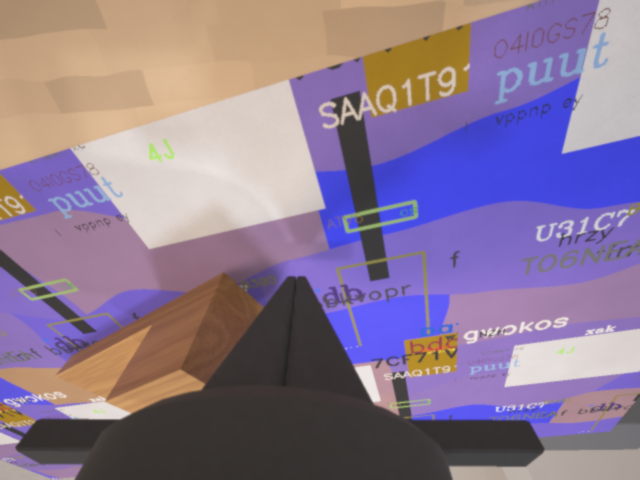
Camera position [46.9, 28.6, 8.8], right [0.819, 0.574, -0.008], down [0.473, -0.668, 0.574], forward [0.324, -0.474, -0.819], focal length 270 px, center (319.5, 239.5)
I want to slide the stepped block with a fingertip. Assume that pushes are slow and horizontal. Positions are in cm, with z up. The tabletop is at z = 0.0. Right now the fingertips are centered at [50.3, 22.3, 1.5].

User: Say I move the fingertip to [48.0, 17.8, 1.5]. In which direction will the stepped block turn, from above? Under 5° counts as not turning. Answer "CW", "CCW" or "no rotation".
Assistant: CCW

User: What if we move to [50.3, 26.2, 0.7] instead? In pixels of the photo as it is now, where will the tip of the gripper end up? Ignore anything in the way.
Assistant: [363, 194]

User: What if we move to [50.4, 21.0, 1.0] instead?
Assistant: [283, 293]

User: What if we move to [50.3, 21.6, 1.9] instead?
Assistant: [286, 302]

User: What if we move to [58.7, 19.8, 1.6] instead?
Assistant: [409, 383]

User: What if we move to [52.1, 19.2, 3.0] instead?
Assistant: [292, 375]
